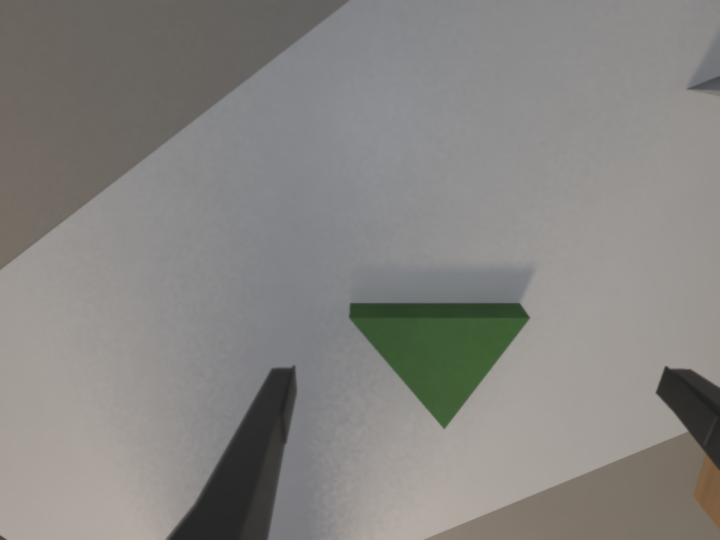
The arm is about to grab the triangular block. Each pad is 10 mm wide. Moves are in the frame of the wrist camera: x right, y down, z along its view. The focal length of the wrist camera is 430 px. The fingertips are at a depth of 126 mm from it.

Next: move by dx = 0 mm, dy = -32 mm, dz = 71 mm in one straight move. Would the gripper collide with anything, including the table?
Yes

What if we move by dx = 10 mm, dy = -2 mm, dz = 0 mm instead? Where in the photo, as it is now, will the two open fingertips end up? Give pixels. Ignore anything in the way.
(330, 373) and (694, 374)

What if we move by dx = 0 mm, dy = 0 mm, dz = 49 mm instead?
(314, 348) and (574, 348)

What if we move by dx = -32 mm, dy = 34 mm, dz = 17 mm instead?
(207, 469) and (527, 470)

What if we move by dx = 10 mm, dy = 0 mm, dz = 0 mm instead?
(329, 378) and (692, 379)

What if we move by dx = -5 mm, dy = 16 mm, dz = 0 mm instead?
(277, 432) and (640, 434)

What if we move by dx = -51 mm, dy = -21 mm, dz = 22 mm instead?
(158, 302) and (466, 303)

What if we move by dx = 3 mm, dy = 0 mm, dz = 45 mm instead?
(320, 348) and (587, 349)
